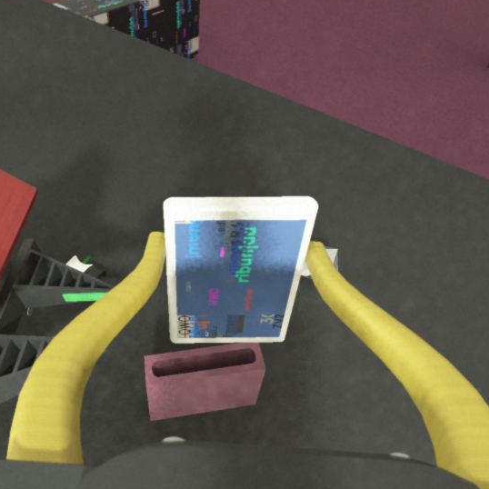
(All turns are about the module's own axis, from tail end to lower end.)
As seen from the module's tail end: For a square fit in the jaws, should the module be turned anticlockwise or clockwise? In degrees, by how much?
Clockwise, 4°
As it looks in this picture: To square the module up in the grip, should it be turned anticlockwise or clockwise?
Clockwise
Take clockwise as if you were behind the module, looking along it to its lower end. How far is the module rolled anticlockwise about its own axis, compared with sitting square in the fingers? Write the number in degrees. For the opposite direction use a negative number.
4
